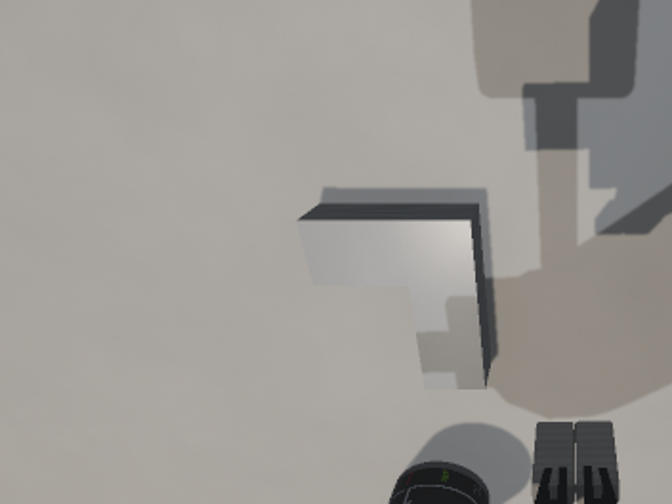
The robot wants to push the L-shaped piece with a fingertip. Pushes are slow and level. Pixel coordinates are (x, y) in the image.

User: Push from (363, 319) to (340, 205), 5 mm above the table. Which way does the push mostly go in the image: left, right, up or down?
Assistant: up

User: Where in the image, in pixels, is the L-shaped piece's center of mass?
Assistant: (423, 282)

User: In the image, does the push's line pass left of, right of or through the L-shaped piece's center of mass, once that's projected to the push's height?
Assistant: Left of it

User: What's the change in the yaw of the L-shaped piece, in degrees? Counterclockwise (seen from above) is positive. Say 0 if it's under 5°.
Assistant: -35
